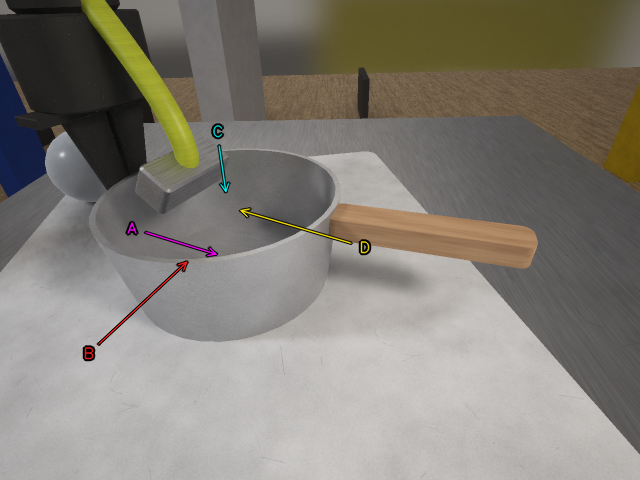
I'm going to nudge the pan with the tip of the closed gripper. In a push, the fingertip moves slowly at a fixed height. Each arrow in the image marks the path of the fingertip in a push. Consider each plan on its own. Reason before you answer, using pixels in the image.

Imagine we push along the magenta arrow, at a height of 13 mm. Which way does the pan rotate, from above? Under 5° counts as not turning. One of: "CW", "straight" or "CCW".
Center of mass: [239, 244]
Path: [145, 232] to [216, 254]
Looking along the push, its line passes 4 mm right of the center of mass.
That leaves almost no lever to turn it.
Answer: straight

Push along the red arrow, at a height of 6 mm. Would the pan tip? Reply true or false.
Center of mass: [239, 244]
Path: [98, 344] to [186, 262]
The push is 6 mm up, and the edge of the base is 69 mm past the center of mass.
Tipping takes table friction over about 11.5, and most tables have less.
Answer: false
